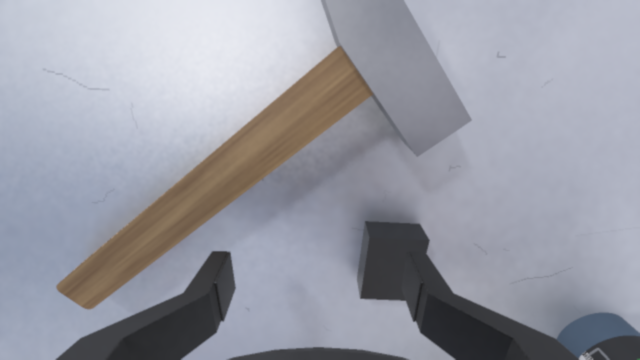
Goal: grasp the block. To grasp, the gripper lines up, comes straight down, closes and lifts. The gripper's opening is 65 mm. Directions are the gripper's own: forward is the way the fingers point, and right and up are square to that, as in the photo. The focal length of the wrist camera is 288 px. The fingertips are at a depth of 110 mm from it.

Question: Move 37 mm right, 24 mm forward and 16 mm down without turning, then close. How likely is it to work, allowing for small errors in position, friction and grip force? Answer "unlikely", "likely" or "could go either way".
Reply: could go either way

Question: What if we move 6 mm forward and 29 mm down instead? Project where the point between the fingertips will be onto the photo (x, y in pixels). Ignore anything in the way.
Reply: (318, 313)

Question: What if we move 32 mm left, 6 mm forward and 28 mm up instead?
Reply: (230, 197)

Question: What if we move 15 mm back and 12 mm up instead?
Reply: (318, 273)
